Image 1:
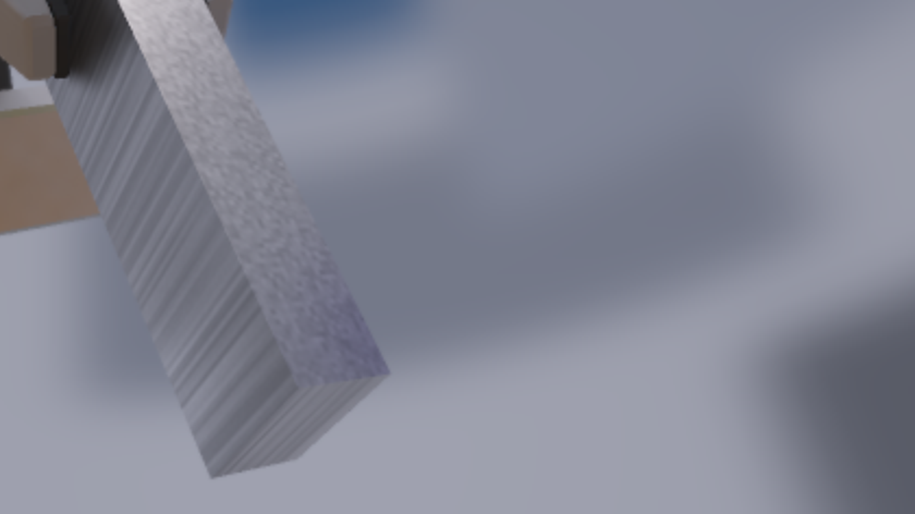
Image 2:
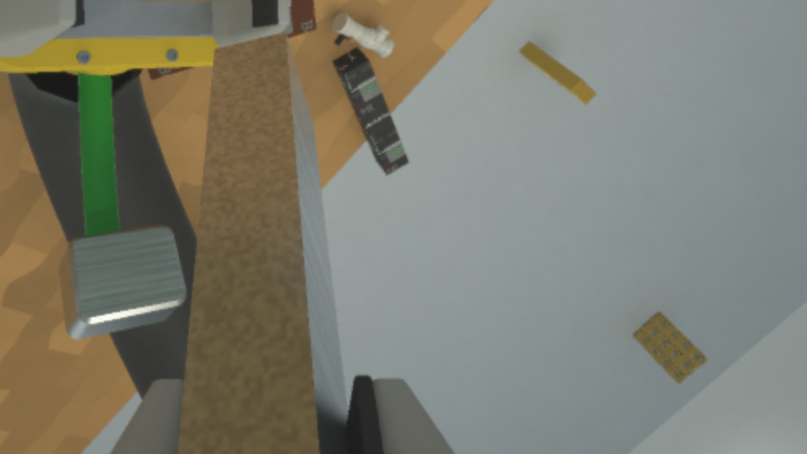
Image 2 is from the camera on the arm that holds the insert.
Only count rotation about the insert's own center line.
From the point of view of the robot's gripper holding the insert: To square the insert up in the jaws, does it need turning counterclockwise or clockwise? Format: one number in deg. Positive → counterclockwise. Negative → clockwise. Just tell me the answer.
-16
